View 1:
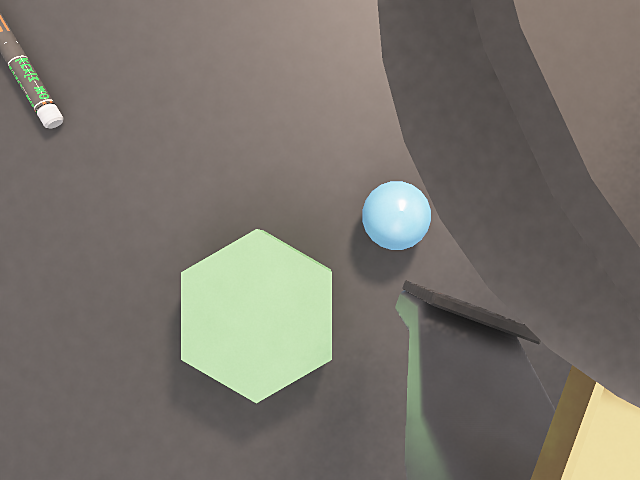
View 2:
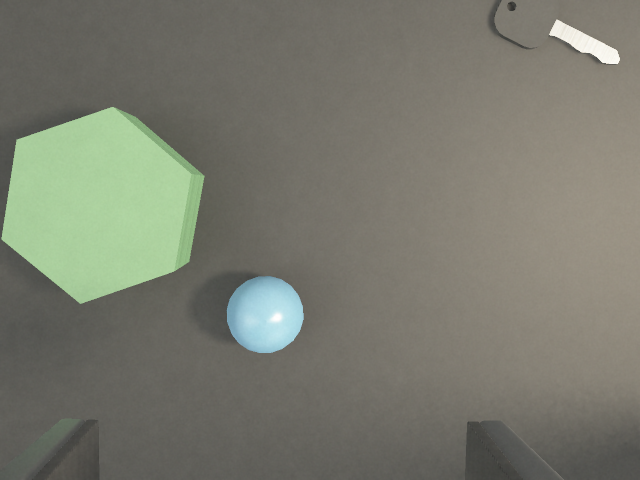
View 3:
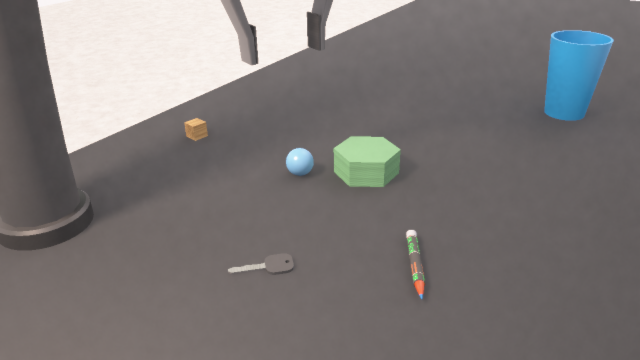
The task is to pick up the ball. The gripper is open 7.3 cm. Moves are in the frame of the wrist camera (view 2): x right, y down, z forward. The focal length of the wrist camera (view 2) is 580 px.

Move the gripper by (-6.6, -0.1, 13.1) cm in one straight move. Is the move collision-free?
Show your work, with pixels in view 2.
Path of the gripper's tip: (284, 471) to (148, 347)
Height above the table: 14.2 cm to 1.0 cm
After 12.4 cm, a finger hits the ball at (262, 331).
Answer: No.
